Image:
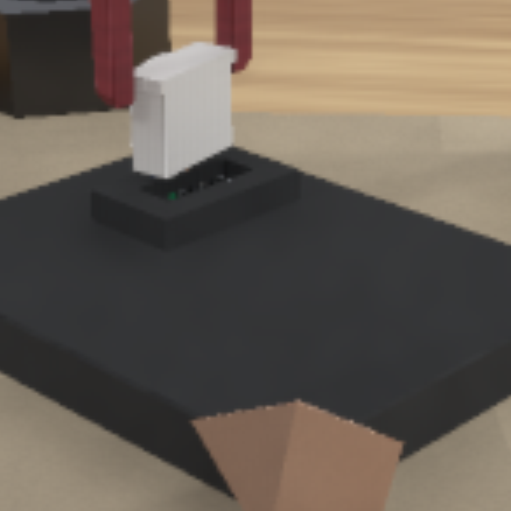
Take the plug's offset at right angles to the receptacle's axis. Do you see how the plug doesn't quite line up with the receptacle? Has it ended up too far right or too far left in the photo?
It's ended up too far left.

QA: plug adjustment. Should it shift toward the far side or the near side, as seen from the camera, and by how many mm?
Near side, 4 mm

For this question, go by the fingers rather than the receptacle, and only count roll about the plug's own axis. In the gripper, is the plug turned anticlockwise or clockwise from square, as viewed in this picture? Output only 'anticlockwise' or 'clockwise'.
anticlockwise

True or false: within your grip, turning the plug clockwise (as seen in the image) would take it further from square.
False

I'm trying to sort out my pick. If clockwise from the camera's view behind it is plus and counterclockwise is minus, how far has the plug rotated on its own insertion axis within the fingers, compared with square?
-11.6°

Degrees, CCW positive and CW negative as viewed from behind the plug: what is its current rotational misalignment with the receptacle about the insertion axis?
11.6°

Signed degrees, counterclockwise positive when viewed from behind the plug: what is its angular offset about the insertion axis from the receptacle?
+11.6
